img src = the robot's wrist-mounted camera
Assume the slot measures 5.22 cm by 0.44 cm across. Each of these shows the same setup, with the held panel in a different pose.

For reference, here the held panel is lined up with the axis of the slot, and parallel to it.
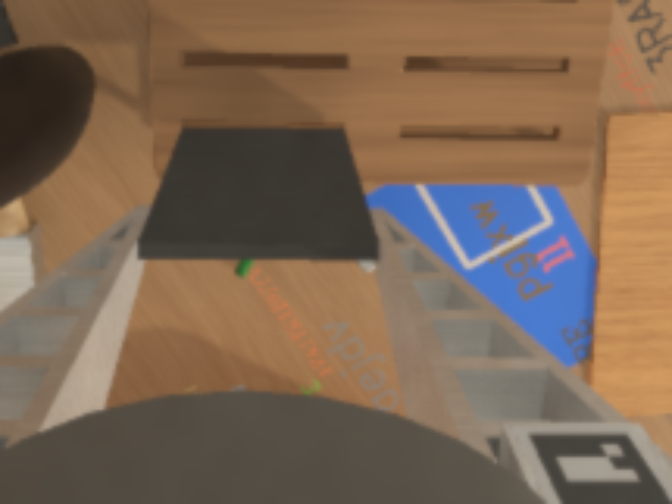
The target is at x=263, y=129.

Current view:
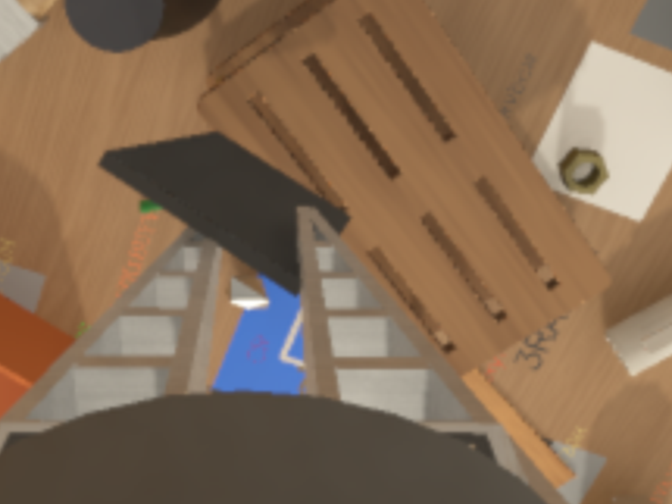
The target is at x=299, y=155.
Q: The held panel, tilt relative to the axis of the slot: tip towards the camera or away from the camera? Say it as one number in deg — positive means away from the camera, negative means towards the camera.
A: +15
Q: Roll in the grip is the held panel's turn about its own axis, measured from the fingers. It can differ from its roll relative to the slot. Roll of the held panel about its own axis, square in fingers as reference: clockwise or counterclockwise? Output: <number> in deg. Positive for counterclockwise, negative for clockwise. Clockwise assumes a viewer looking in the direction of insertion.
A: -31
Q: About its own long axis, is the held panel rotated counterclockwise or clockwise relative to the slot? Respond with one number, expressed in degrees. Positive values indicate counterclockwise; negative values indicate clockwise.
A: +23
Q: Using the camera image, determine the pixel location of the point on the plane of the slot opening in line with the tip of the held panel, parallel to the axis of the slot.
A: x=281, y=160

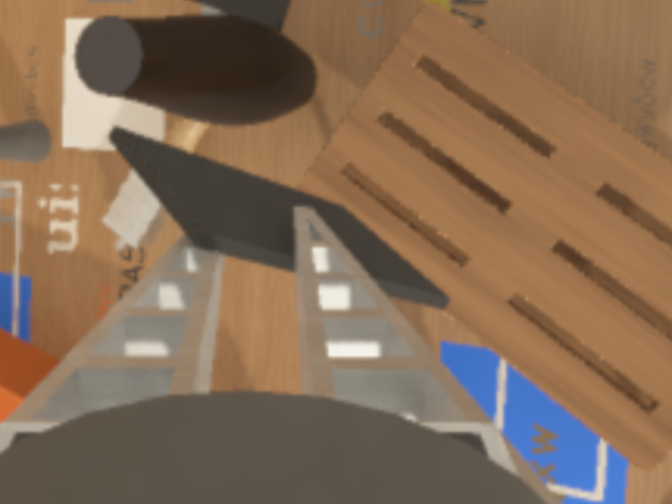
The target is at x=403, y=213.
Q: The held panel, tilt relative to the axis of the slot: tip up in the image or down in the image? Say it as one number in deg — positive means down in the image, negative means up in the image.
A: +18
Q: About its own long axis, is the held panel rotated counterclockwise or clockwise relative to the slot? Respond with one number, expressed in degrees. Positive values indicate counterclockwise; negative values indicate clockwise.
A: +6
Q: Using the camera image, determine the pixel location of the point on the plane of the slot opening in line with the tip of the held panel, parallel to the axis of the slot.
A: x=414, y=237

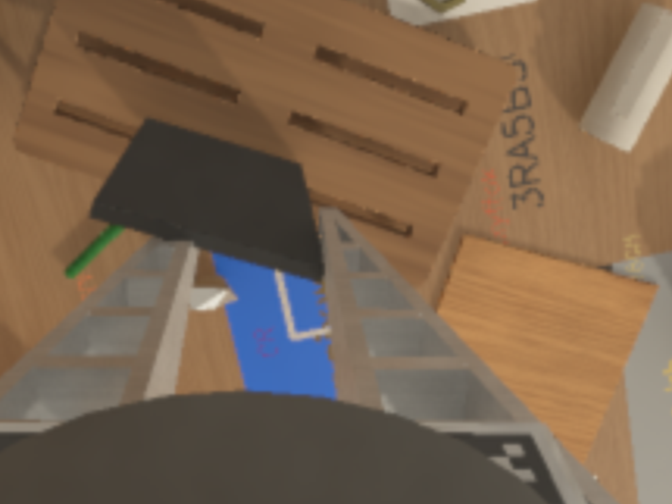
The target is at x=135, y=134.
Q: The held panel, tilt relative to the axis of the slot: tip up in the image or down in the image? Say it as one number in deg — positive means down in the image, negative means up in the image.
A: 0
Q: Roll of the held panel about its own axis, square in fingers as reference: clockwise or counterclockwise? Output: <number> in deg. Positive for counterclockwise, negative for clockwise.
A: -17
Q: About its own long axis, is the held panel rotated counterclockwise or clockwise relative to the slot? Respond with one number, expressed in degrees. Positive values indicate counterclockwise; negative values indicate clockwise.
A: +3
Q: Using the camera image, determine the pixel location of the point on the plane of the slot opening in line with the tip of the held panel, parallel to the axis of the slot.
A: x=223, y=144

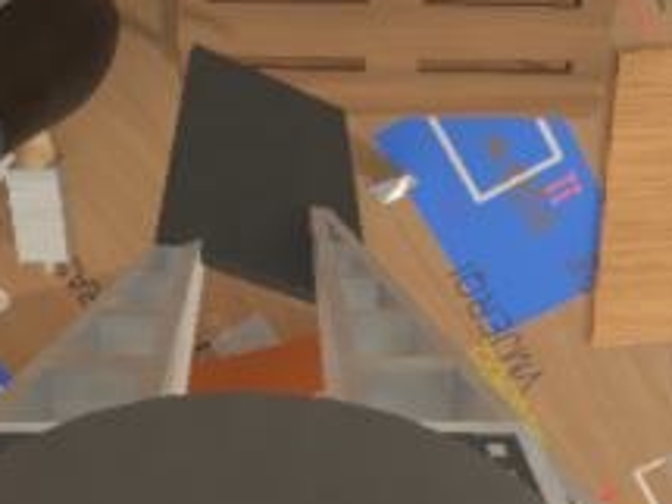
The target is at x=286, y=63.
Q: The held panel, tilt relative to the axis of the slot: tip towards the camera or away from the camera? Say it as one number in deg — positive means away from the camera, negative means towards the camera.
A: -13
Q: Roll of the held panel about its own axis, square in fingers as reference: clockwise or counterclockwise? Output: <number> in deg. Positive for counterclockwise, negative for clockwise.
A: -26
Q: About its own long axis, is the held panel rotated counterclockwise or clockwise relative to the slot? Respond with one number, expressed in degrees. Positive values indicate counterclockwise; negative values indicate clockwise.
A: -26
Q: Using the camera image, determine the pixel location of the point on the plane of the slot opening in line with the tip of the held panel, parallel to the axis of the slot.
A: x=269, y=63

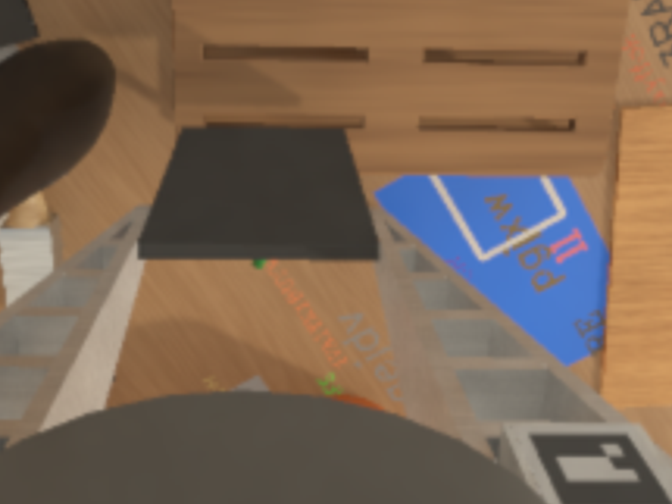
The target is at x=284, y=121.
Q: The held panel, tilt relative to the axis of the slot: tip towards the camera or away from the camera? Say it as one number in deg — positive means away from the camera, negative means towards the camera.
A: 0
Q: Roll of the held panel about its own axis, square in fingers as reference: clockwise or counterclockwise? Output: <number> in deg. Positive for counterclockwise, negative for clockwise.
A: 0
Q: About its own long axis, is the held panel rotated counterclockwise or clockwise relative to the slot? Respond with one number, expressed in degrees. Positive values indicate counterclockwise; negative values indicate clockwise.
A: 0
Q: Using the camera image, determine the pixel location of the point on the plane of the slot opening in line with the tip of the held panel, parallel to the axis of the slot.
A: x=263, y=126
